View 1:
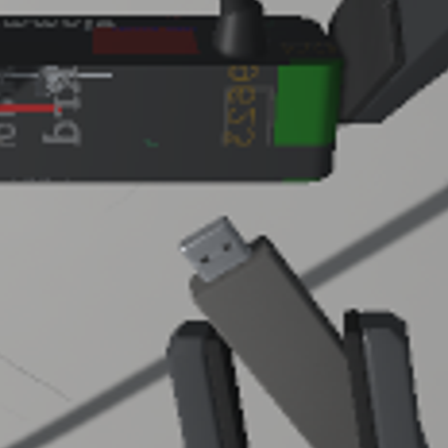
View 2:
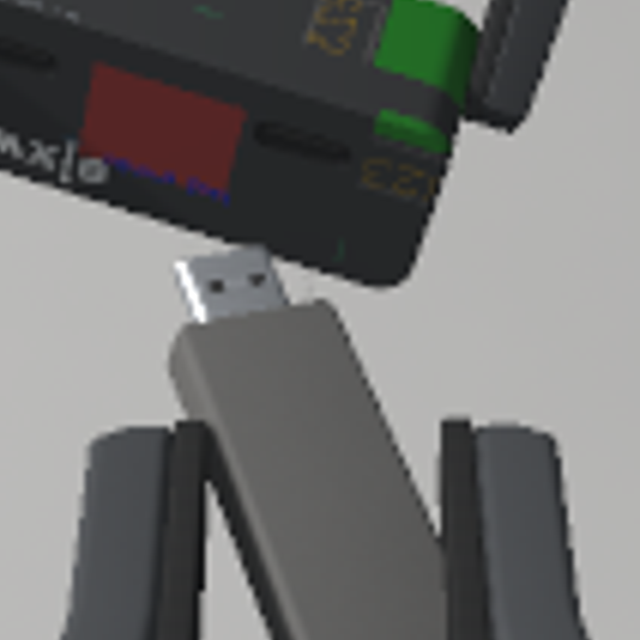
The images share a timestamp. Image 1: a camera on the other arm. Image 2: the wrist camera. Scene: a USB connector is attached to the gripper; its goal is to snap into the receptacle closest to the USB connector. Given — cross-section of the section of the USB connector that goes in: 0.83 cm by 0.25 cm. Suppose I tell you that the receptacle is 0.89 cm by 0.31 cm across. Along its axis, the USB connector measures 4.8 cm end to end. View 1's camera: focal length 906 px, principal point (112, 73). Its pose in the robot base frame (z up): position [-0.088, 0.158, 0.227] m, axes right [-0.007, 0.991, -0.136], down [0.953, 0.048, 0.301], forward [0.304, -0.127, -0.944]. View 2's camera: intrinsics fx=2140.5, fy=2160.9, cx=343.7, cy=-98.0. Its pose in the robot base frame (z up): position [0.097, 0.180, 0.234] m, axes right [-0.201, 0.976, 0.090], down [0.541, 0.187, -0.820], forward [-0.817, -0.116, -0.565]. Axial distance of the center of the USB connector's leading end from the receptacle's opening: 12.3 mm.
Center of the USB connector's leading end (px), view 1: (202, 232)
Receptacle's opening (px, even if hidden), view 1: (234, 163)
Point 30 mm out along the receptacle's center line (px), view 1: (224, 350)
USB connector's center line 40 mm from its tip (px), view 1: (340, 410)
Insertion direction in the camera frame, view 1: [0.00, -0.94, -0.35]
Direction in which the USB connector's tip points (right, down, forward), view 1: [-0.57, -0.75, -0.33]
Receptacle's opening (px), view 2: (302, 145)
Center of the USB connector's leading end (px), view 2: (220, 260)
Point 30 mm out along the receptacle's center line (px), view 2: (213, 418)
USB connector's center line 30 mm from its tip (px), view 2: (356, 587)
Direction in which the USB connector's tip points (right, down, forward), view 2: [-0.37, -0.68, 0.63]
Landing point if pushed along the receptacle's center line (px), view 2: (255, 157)
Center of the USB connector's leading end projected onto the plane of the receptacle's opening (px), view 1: (205, 153)

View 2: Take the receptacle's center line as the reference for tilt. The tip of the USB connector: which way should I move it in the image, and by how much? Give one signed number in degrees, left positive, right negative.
-35°

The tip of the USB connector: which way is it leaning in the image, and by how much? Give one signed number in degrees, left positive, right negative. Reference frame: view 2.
35°

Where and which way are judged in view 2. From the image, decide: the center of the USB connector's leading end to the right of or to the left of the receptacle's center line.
Left

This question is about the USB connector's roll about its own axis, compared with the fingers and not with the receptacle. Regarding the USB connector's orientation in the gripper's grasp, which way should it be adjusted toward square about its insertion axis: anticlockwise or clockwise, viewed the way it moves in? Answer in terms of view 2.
Anticlockwise

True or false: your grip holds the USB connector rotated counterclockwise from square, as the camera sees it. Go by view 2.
False

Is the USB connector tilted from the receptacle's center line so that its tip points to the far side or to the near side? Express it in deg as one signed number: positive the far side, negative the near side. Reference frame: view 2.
-2

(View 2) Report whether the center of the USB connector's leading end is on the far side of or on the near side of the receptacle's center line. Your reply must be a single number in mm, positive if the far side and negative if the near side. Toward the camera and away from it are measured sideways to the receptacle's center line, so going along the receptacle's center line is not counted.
3.2

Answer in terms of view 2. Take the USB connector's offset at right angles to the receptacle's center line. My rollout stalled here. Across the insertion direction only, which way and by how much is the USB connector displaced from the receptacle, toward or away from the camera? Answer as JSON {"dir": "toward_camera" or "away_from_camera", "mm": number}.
{"dir": "away_from_camera", "mm": 3.2}
